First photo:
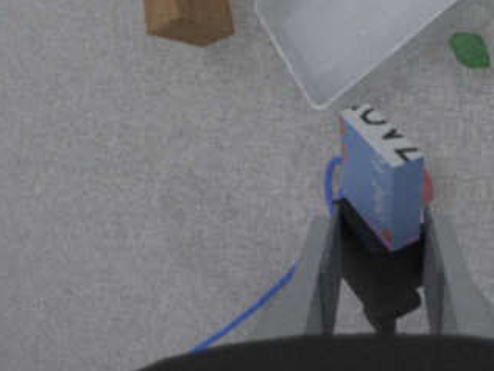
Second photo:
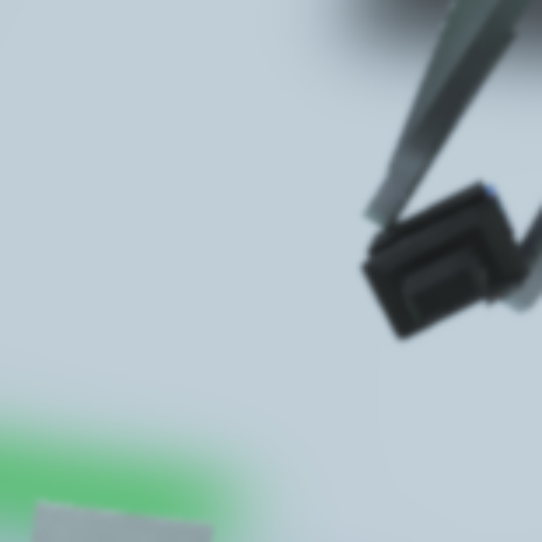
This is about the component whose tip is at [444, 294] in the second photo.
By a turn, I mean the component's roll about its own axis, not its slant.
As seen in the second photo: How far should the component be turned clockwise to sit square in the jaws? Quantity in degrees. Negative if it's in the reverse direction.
-31
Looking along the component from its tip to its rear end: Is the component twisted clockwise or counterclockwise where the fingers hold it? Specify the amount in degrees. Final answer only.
31° clockwise
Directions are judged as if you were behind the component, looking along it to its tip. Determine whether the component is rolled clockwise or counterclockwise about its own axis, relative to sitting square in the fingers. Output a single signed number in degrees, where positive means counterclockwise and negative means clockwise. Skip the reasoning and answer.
31
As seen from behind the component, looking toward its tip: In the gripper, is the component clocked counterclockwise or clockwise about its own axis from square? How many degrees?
31° counterclockwise
